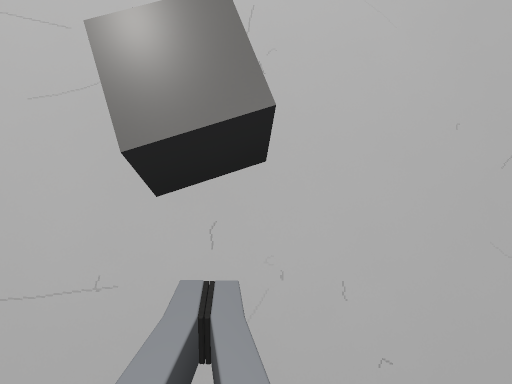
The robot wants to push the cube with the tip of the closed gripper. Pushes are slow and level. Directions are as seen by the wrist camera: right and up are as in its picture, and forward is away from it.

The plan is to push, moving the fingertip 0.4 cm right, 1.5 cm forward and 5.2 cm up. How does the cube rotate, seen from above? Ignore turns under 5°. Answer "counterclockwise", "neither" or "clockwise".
counterclockwise
